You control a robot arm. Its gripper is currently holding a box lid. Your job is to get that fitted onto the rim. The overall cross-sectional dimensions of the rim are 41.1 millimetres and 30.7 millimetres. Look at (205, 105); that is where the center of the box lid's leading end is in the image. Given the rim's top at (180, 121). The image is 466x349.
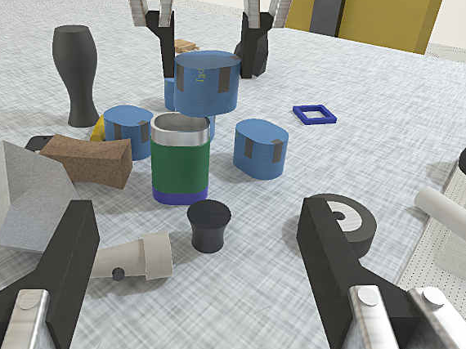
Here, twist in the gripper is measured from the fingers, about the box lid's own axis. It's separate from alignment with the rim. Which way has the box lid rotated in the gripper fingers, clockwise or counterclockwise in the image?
Counterclockwise

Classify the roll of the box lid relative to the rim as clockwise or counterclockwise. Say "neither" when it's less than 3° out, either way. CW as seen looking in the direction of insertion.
counterclockwise

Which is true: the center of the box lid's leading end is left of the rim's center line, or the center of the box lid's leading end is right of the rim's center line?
right

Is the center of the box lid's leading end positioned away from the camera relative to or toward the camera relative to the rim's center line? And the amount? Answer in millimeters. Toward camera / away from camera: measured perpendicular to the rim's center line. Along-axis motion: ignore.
away, 15 mm

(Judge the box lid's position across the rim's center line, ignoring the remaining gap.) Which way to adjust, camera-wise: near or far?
Near.
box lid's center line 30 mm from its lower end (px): (207, 65)
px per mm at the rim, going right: 1.4
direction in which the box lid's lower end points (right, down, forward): [-0.04, 0.86, 0.51]

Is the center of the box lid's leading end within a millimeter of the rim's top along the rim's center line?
no
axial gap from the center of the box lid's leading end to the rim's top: 6 mm
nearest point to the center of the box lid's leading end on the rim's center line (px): (180, 113)
